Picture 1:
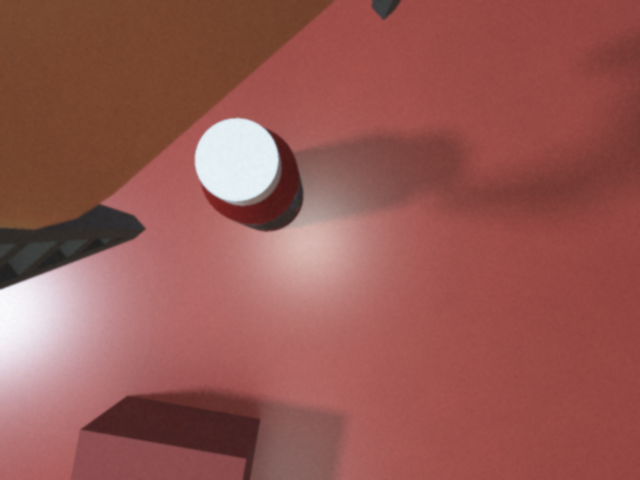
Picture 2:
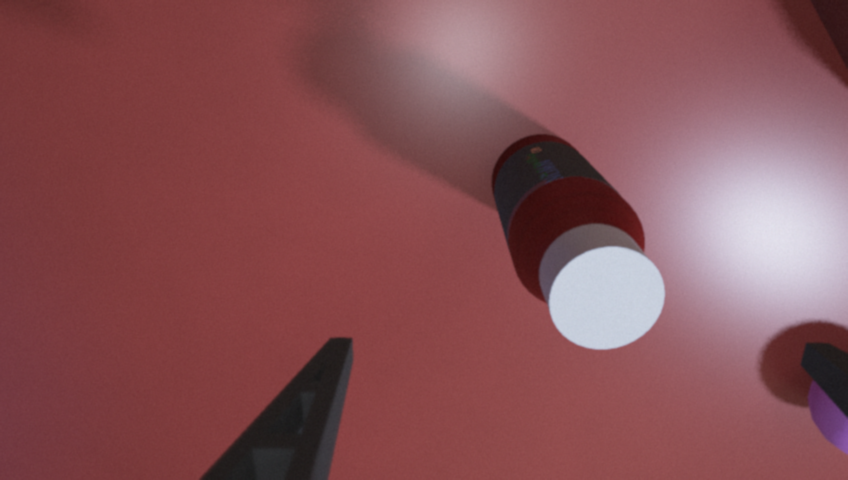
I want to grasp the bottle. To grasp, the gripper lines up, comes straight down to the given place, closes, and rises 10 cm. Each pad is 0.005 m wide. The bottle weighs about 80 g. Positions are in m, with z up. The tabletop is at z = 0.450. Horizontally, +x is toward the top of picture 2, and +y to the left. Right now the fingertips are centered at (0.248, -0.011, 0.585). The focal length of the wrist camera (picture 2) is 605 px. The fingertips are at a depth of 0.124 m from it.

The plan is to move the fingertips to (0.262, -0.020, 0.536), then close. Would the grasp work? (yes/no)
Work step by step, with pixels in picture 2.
Open fingertips: (404, 209) and (744, 211)
Their height above the table: 0.086 m
Way in: clear.
The fingers overlap it by 0.023 m from their tips.
They only catch its edge, so the first finger pushes it aside.
Answer: no
